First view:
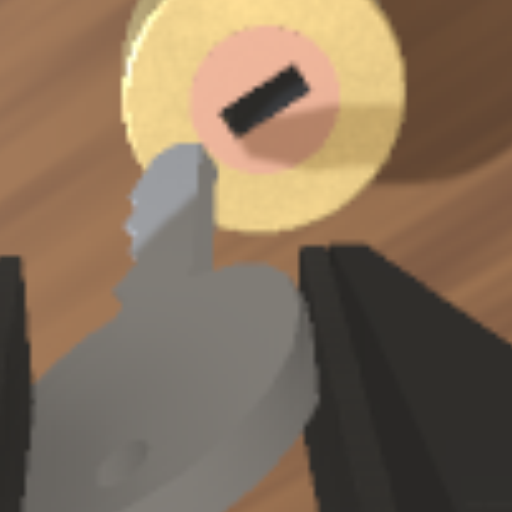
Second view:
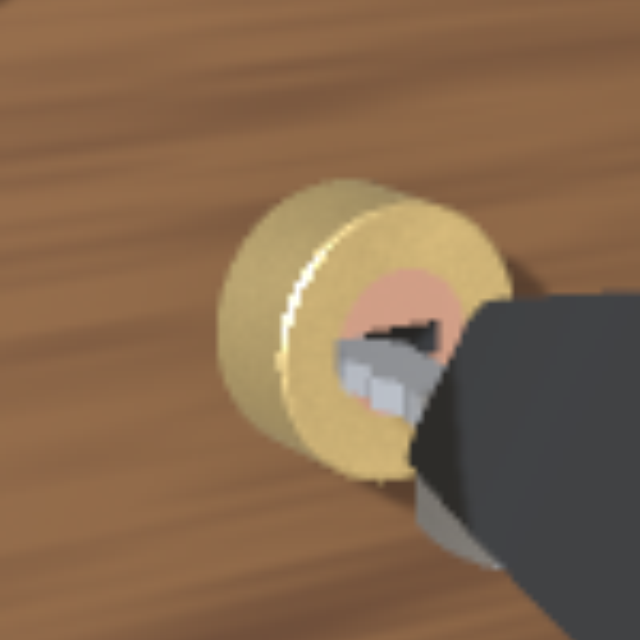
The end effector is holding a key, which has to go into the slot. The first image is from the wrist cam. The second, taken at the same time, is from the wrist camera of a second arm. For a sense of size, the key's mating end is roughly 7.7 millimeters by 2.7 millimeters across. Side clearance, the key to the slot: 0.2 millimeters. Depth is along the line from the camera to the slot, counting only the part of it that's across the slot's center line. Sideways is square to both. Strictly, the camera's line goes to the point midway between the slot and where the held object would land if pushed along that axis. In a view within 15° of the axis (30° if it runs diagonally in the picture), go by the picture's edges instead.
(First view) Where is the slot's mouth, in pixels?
[264, 101]
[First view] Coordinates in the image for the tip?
[173, 162]
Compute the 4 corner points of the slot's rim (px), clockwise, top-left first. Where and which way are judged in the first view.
[218, 112], [293, 62], [311, 90], [236, 139]
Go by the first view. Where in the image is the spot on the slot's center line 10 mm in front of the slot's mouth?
[273, 138]
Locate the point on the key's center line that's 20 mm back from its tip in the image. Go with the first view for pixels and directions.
[161, 268]
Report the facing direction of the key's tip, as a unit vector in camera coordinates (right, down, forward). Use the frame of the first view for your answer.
[0.06, -0.56, 0.83]
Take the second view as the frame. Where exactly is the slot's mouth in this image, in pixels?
[402, 342]
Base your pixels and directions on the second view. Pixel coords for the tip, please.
[348, 353]
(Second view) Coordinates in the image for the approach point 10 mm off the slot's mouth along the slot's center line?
[463, 368]
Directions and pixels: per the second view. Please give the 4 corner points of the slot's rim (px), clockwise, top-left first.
[365, 332], [439, 319], [439, 353], [365, 366]
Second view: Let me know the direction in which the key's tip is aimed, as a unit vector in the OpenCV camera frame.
[-0.45, -0.07, 0.89]
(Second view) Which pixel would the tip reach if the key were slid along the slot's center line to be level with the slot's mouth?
[317, 340]
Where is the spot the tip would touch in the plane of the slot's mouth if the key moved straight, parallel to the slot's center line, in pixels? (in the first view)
[172, 142]
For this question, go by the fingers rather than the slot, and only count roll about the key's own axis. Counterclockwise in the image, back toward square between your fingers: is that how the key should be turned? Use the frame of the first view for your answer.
No
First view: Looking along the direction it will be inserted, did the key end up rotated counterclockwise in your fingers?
Yes
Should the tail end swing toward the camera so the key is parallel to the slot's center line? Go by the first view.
Yes
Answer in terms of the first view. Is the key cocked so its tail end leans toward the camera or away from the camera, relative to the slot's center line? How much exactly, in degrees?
3° away
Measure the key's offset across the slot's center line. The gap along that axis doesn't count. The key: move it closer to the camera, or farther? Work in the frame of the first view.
Closer
